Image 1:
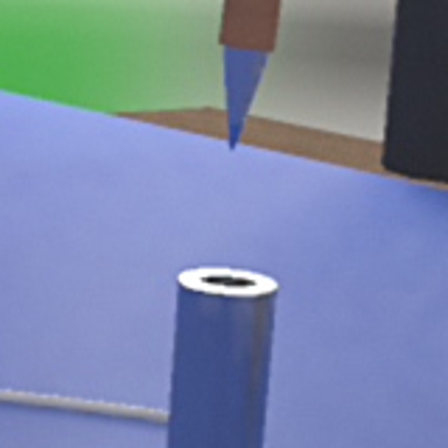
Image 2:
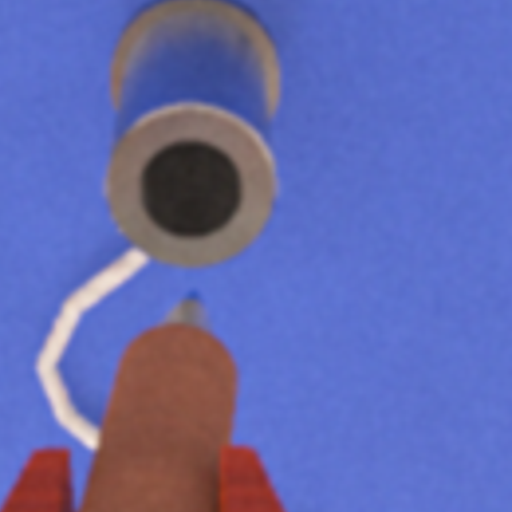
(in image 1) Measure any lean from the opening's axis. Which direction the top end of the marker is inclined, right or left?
It is inclined to the right.

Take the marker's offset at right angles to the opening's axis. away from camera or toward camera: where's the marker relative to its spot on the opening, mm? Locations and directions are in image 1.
away from camera, 1.7 mm

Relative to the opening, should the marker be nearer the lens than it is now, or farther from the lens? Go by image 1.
Nearer

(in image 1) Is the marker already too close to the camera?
No

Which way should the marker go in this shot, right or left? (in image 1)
It should go right.
